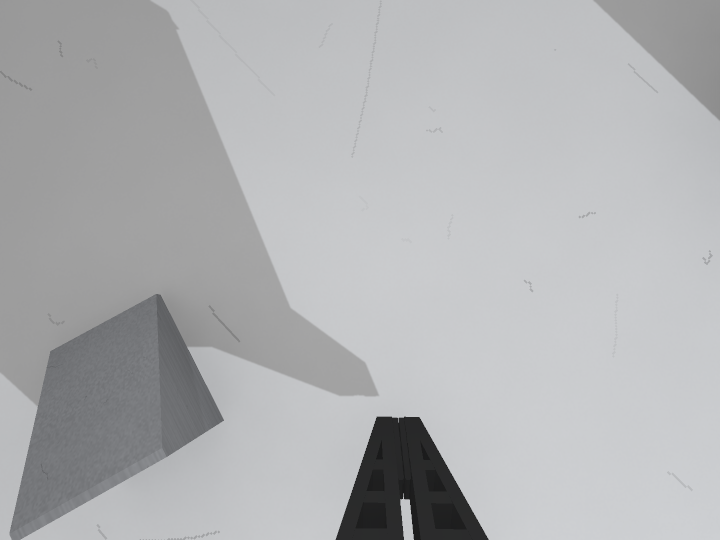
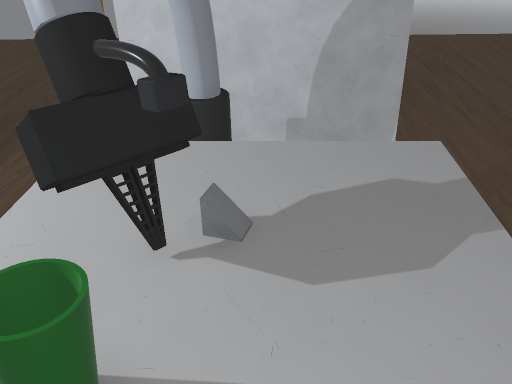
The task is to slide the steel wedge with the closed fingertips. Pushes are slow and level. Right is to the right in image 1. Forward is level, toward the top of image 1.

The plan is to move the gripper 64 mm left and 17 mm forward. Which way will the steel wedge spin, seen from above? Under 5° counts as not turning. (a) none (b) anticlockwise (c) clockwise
b

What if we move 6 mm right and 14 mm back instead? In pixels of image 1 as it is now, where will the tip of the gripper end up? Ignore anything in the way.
(421, 481)

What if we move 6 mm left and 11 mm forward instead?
(373, 382)
